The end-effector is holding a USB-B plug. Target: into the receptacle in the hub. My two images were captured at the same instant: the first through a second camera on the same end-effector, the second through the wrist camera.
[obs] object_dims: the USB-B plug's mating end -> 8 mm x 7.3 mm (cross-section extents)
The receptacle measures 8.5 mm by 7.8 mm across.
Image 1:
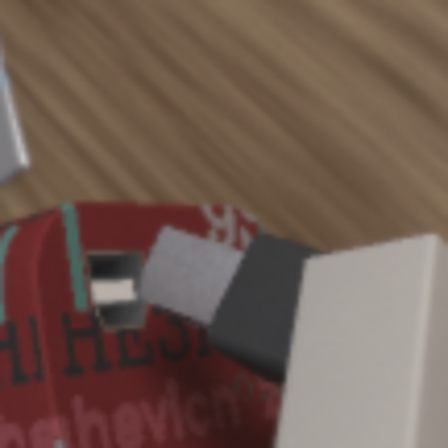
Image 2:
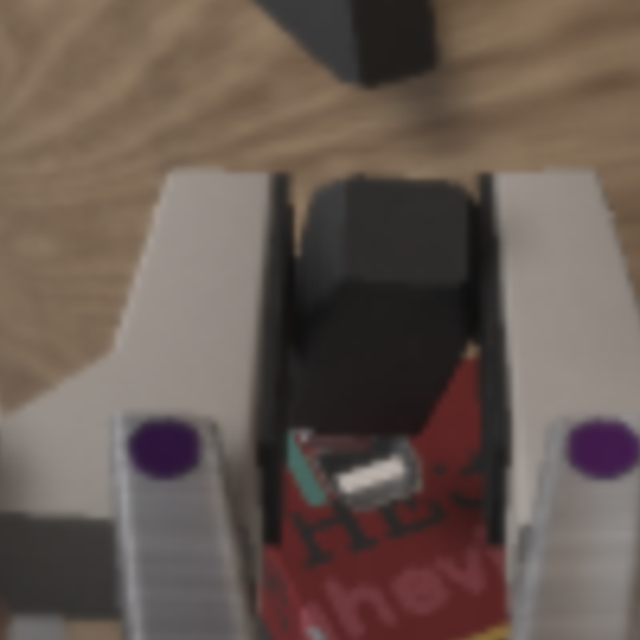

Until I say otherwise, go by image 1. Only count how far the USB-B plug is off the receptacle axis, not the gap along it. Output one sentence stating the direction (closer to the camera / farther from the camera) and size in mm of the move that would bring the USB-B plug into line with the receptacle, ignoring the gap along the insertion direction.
Move it 3.2 mm farther from the camera.
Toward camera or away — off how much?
3.2 mm toward the camera.
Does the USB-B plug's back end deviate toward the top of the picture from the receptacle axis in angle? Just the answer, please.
no
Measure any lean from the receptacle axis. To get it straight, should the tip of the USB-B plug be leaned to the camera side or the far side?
Lean it 6° to the camera side.
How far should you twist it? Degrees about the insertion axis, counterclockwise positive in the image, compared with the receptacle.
+24
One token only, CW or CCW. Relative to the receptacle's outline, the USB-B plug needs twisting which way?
CCW
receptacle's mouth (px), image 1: (119, 289)
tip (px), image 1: (168, 273)
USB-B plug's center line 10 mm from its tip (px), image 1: (243, 301)
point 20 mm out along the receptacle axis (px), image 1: (267, 257)
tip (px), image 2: (336, 412)
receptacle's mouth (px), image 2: (371, 469)
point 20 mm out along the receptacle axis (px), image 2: (370, 327)
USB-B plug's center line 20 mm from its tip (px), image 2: (363, 341)
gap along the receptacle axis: 9.9 mm
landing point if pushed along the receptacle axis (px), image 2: (338, 479)
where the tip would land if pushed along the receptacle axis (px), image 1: (98, 289)
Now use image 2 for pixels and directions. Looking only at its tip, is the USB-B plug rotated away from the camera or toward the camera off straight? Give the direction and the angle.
Away from the camera, 24°
